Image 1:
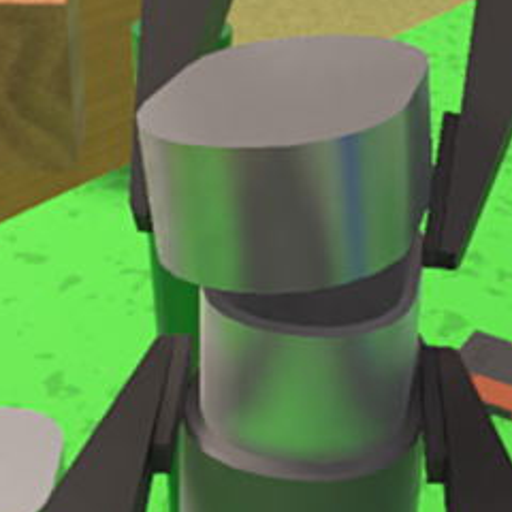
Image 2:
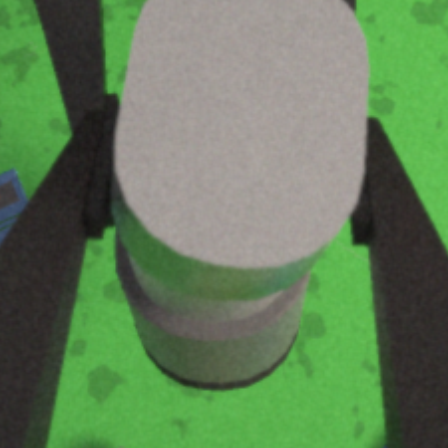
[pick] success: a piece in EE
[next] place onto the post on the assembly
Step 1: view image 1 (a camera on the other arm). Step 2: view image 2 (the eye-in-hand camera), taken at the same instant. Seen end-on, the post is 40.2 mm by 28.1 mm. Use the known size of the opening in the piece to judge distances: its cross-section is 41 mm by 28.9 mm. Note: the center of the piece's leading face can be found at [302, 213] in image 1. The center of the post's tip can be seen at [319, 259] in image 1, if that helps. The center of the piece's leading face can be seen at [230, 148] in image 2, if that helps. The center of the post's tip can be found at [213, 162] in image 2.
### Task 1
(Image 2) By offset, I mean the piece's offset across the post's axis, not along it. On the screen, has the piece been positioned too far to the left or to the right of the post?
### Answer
It has been positioned too far to the right.

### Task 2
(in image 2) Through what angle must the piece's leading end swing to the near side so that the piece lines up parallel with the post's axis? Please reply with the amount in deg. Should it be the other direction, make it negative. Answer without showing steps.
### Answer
0.9

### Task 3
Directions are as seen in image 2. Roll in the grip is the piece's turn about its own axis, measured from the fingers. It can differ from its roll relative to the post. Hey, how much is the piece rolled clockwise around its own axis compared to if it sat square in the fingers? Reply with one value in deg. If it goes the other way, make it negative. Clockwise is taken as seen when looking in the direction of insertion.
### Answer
4.3

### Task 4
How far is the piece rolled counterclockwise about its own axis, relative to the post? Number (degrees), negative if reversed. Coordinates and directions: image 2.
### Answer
-4.3

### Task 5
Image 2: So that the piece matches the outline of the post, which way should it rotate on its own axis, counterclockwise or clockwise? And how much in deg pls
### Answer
4.3° counterclockwise

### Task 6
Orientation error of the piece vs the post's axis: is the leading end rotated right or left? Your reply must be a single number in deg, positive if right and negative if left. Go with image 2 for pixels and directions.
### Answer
-7.4

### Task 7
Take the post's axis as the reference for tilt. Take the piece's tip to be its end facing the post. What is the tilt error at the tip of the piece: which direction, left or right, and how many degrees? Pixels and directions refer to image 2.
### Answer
Left, 7.4°

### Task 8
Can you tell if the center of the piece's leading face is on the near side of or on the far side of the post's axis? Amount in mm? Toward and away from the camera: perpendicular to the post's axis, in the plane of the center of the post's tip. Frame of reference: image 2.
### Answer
0.3 mm to the near side

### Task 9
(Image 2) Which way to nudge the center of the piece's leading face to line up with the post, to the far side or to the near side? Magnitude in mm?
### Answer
0.3 mm to the far side
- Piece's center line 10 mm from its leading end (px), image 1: [295, 144]
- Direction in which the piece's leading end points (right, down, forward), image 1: [0.07, 0.91, 0.41]
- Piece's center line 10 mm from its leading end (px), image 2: [239, 123]
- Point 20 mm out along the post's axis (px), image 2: [211, 111]
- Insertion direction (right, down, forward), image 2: [-0.03, 0.50, 0.87]
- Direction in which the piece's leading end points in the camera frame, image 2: [-0.16, 0.49, 0.86]
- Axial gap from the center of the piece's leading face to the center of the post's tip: 6.5 mm
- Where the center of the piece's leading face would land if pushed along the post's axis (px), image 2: [230, 163]
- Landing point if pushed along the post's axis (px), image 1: [300, 257]
